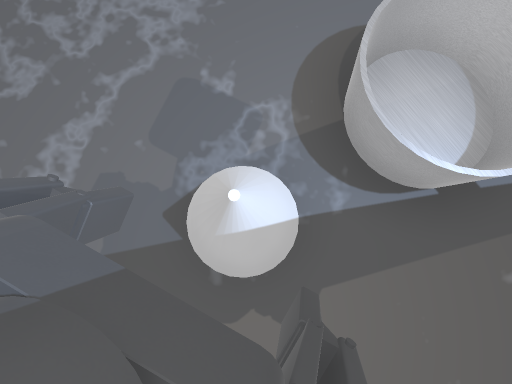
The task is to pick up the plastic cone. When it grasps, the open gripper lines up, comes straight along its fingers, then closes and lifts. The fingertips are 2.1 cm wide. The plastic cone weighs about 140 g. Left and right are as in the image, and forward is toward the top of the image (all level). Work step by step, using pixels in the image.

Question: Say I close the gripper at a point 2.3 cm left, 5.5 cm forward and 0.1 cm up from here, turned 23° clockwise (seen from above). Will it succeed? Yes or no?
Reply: Open fingertips: [117, 94] and [222, 227]
Their height above the table: 5.3 cm
Way in: a finger hits the plastic cone at [228, 217].
Answer: No
